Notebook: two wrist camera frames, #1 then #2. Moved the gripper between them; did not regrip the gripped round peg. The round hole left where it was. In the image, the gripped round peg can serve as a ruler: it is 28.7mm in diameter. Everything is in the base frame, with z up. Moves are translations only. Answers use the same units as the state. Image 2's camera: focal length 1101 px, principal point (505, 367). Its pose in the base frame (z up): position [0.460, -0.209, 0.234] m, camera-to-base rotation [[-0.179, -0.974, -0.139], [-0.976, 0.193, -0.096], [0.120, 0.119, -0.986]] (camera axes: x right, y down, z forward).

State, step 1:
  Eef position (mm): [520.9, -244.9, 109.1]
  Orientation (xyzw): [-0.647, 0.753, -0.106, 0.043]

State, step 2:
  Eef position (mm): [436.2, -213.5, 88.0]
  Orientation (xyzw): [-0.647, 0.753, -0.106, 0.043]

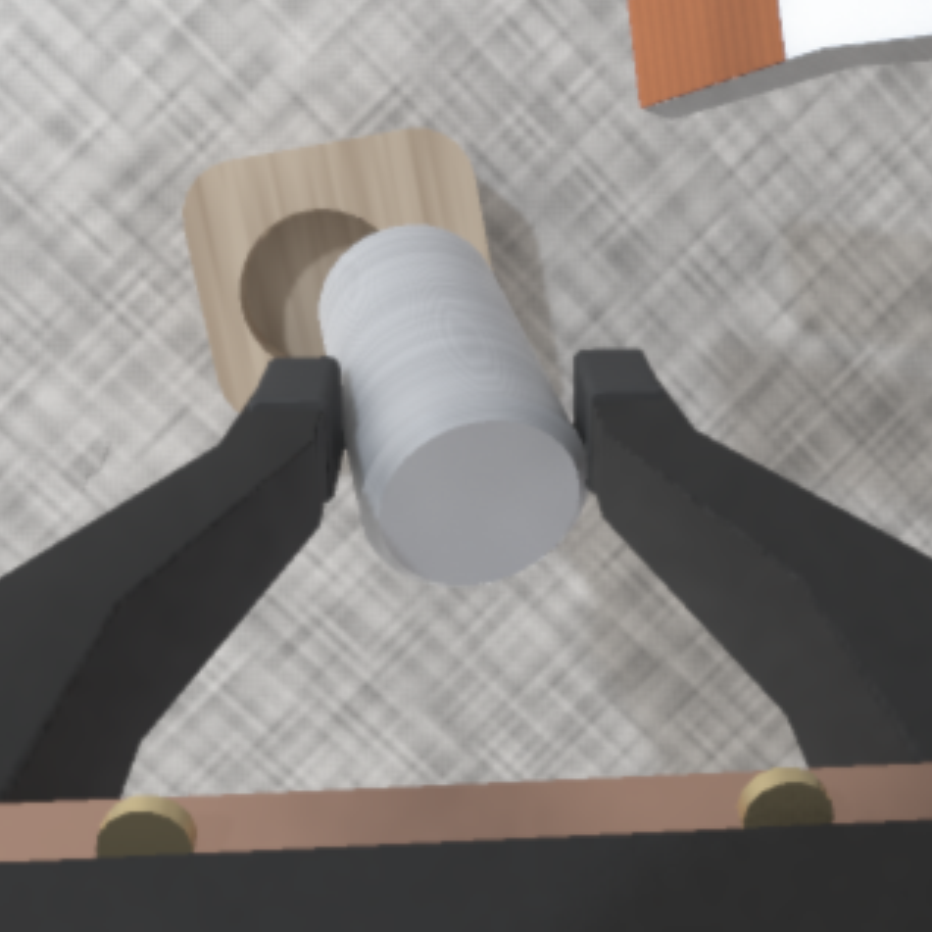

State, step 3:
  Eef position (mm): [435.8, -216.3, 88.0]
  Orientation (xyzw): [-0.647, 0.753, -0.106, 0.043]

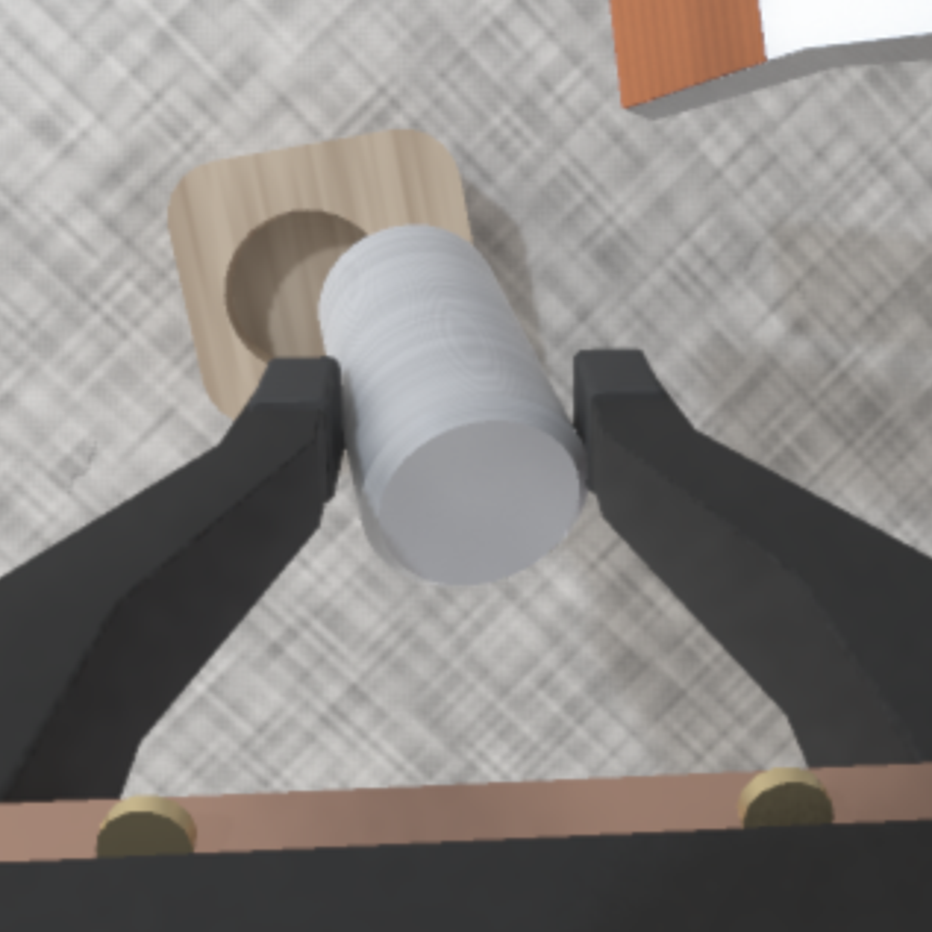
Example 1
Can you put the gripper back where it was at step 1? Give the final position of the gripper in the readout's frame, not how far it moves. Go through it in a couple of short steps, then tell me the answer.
Now at [435.8, -216.3, 88.0]
Move by [85.1, -28.6, 21.1]
x: 435.8 + 85.1 = 520.9
y: -216.3 - 28.6 = -244.9
z: 88.0 + 21.1 = 109.1
Answer: [520.9, -244.9, 109.1]
